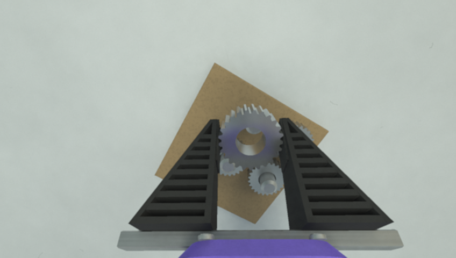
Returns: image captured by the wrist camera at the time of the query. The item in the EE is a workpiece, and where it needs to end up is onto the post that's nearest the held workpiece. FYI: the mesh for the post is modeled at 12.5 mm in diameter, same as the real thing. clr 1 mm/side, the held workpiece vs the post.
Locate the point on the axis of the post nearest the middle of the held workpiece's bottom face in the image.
[260, 146]
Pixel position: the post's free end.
[254, 126]
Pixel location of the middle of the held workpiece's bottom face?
[248, 132]
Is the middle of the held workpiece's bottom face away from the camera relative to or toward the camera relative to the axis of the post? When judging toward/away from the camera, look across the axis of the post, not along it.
Toward
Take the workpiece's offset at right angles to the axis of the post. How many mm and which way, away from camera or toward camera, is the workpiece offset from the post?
9.5 mm toward the camera.
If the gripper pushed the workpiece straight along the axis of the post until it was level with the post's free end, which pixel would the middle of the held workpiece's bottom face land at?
[245, 115]
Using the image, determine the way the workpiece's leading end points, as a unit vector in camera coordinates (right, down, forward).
[0.02, -0.33, 0.94]
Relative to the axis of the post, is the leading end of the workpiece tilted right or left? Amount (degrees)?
0°
